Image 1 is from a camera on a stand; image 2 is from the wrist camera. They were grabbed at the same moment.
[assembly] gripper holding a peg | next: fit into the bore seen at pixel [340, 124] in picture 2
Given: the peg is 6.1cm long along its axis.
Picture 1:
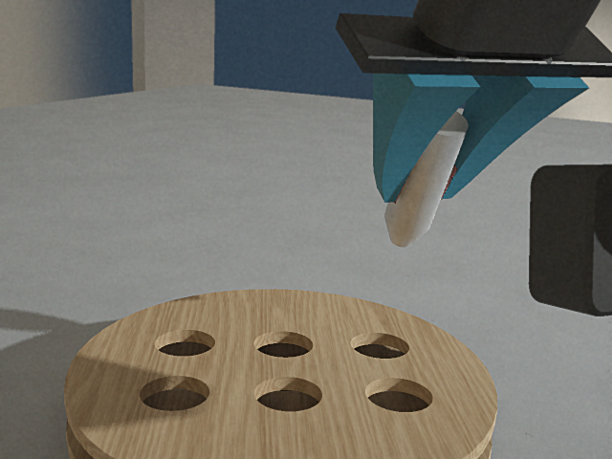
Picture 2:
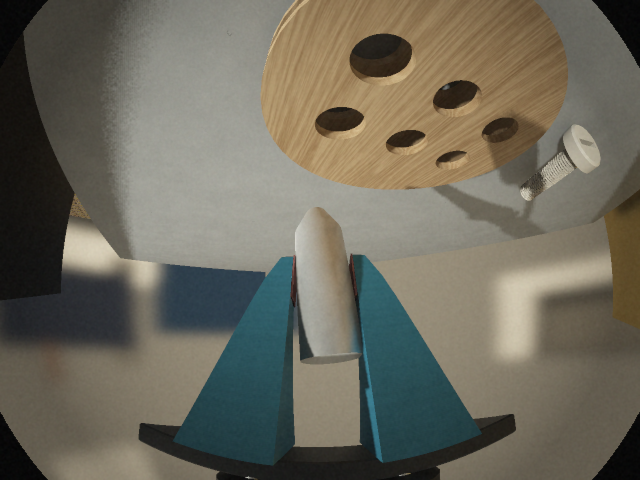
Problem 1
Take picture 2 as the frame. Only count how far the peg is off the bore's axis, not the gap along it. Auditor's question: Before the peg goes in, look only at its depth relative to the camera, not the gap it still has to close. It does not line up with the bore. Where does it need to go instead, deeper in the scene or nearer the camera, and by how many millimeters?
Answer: Nearer the camera, 11.0 mm
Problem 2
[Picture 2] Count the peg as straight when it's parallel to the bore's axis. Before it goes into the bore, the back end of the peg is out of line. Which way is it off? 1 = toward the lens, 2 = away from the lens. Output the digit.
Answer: 1
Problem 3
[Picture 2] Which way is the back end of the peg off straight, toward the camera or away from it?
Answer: Toward the camera, by 27°.
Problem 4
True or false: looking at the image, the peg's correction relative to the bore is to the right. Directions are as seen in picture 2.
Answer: True
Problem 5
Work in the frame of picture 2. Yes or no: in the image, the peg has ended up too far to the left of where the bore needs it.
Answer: Yes
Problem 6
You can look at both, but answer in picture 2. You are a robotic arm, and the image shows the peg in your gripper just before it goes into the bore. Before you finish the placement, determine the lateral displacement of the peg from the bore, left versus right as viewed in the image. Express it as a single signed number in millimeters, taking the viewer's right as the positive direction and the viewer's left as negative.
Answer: -13.1 mm
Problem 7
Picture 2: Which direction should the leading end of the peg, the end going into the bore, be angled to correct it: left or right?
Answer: right
